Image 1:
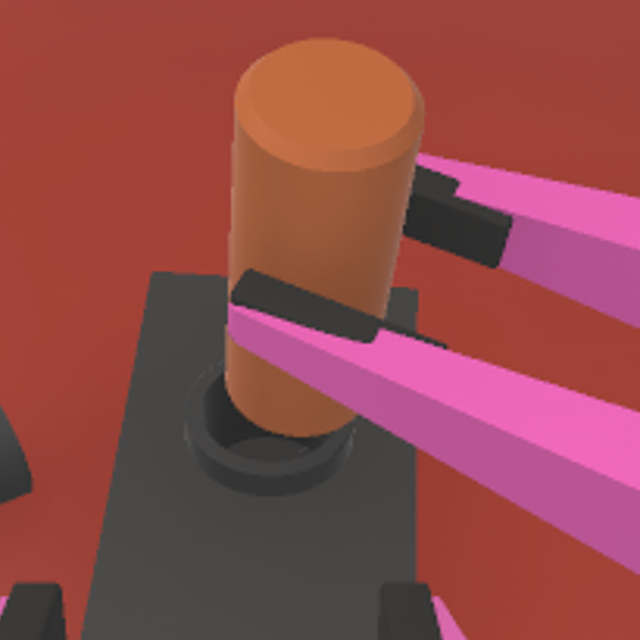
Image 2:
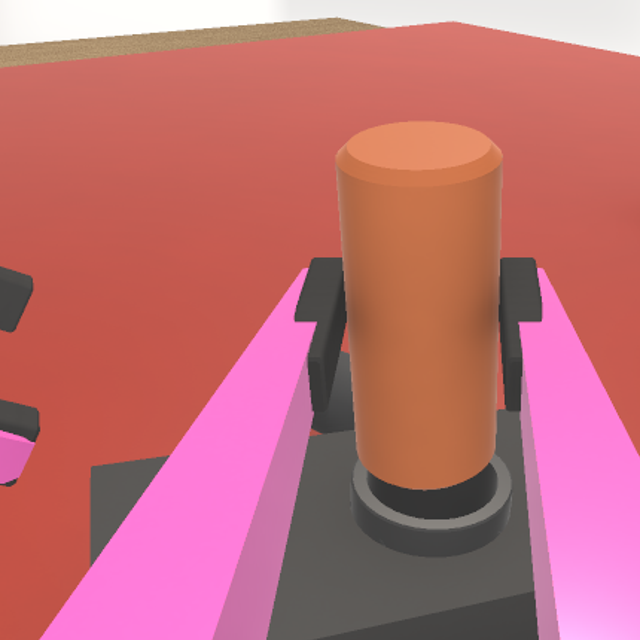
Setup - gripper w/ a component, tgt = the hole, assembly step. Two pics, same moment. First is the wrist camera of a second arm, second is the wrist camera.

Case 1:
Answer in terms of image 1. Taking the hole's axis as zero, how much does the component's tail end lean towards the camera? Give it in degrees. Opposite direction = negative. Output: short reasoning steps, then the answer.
If it were straight, the component would be seen about 45° from end-on
It's seen about 40° from end-on
Its tail end leans 45 - 40 = 5° towards the camera, so its tip points away from the camera
Answer: 5
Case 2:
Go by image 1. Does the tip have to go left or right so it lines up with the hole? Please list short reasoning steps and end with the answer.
Tip at (297, 384), hole at (270, 409)
Gap along the axis ≈ 10.3 mm
Pushed straight in, it lands at (294, 424)
Its miss has a component of 25.2 px right
Scale that way ≈ 5.38 px/mm
Offset = 25.2 / 5.38 = 4.7 mm
Answer: Left
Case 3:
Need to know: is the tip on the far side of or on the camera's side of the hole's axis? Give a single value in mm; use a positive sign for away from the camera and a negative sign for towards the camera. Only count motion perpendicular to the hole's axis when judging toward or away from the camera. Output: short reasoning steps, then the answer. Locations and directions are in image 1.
Image 1: tip at (297, 384), hole at (270, 409)
Image 2: tip at (426, 449), hole at (432, 476)
Let g be the gap along the axis, d the offset away from image 1's camera, and s the offset to the right in image 1
s ≈ 4.7 mm
In image 1 it looks 4.5 mm out along the axis: 0.7 g + 0.72 d - 0.01 s = 4.5
In image 2 it looks -1.5 mm across the axis (right is positive): 0.92 d + 0.4 s = -1.5
Solving: g = 10.3 mm, d = -3.7 mm
Answer: -3.7
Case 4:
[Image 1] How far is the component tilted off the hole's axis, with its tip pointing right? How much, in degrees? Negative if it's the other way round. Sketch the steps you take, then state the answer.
Tip at (297, 384)
50 mm back along its center line: (324, 151)
If it were straight, that would be at (311, 127)
The difference has a component of 14.0 px right
At about 7.12 px/mm, that's 14.0 / 7.12 = 2.0 mm
Its tail end leans asin(2.0 / 50) = 2° that way, so its tip points left
Answer: -2
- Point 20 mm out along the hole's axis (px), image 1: (272, 327)
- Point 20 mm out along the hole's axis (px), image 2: (439, 389)
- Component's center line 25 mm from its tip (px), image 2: (423, 335)
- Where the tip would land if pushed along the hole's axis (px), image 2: (423, 494)
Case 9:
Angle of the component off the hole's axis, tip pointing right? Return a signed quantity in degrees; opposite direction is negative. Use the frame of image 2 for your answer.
4
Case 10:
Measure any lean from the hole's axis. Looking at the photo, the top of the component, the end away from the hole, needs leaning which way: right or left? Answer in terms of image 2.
right
